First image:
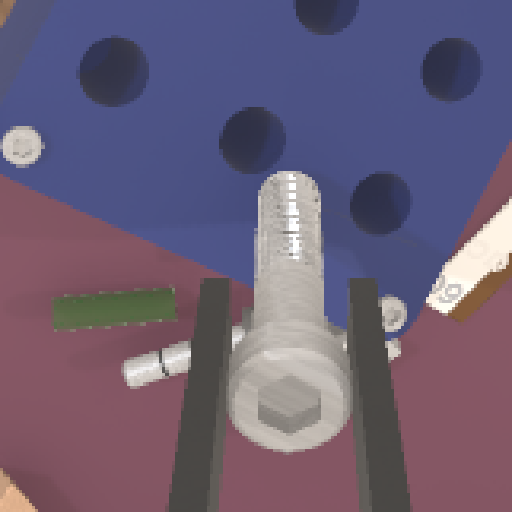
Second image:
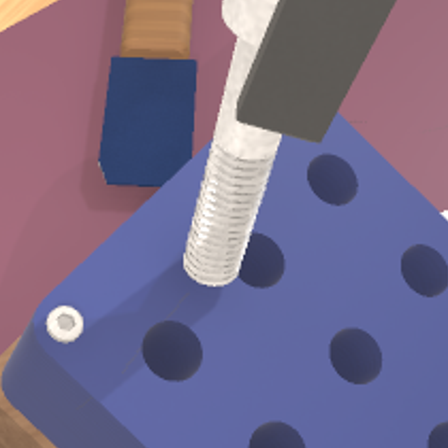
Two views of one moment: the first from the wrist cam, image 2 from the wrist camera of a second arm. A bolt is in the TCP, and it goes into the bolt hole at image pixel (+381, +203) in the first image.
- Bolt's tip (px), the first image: [289, 196]
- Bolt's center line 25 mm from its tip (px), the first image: [289, 279]
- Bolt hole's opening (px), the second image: [172, 350]
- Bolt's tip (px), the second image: [210, 266]
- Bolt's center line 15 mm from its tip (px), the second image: [228, 202]
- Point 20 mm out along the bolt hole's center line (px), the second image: [217, 310]
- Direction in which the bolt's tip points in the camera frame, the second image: [-0.12, 0.56, 0.82]
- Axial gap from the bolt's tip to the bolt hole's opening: 2.0 mm
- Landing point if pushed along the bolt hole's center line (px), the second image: [206, 271]
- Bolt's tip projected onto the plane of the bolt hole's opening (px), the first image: [285, 193]
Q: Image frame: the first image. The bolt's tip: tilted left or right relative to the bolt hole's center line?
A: Right
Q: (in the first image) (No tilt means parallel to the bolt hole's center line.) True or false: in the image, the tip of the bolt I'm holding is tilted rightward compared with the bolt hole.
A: True
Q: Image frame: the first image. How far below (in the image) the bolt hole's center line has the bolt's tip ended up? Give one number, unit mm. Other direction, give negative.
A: -3.2
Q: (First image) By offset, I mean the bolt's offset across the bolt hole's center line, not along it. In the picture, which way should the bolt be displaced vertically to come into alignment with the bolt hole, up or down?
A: Down
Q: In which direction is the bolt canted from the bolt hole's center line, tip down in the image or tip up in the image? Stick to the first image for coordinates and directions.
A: Up
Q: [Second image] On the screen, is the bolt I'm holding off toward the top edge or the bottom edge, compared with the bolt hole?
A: top
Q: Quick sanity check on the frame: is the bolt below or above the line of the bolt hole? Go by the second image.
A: Above
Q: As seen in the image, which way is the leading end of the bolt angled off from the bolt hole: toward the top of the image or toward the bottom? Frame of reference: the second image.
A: bottom
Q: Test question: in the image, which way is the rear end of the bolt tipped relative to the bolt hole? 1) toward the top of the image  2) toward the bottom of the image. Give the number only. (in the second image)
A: 1
